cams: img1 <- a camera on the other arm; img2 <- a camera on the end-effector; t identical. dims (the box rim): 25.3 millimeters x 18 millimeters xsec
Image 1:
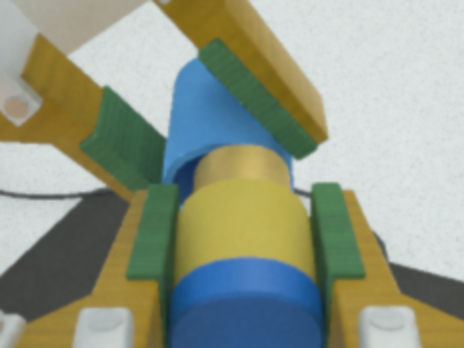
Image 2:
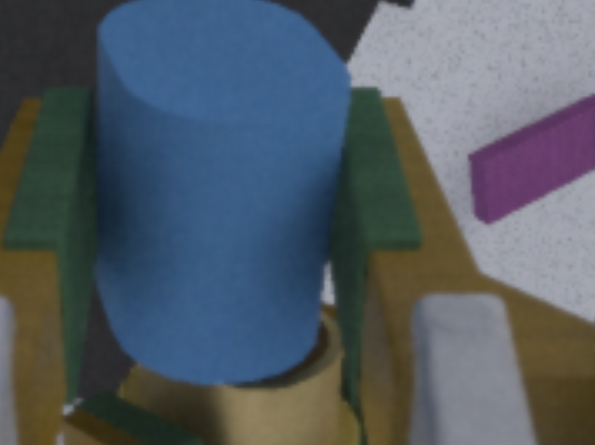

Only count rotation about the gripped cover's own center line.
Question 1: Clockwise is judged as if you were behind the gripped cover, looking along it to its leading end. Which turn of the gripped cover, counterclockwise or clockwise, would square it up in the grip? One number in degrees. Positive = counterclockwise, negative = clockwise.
-16
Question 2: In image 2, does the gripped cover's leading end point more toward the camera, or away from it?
away
